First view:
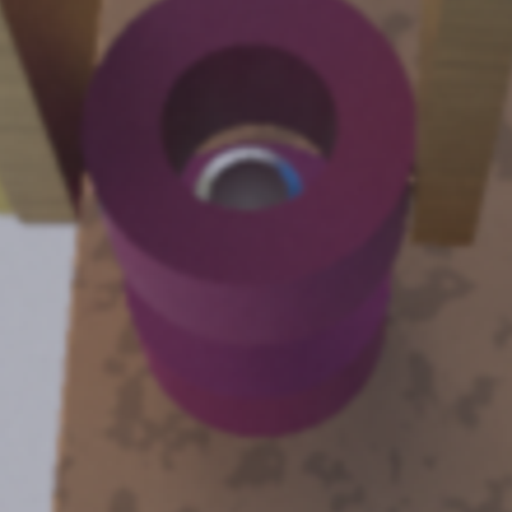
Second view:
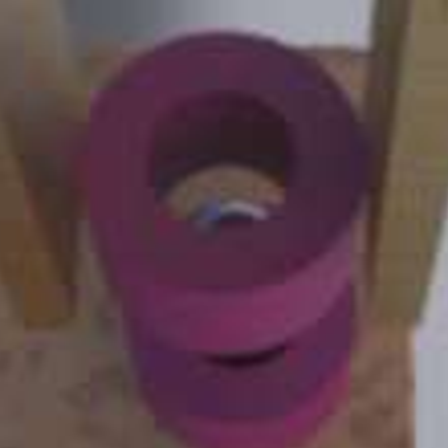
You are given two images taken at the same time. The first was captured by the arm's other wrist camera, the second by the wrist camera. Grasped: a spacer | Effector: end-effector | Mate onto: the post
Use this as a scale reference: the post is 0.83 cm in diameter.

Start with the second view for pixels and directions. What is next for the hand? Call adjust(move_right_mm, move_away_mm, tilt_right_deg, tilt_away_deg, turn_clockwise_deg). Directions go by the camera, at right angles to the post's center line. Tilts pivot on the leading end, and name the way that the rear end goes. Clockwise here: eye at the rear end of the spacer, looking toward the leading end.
adjust(0.7, -0.8, 0, 0, 0)
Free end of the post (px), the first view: [248, 195]
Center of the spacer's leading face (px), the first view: [257, 200]
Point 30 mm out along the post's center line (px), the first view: [230, 36]
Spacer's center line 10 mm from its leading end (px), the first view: [252, 153]
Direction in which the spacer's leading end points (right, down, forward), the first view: [0.00, 0.20, 0.98]
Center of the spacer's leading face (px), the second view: [226, 230]
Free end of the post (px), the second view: [235, 242]
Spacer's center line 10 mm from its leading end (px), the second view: [223, 186]
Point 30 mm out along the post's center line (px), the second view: [224, 94]
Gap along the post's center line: 1 mm
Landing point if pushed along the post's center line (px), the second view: [227, 234]
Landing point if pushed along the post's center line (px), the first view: [257, 204]

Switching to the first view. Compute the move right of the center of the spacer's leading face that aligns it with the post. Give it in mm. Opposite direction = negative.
-1
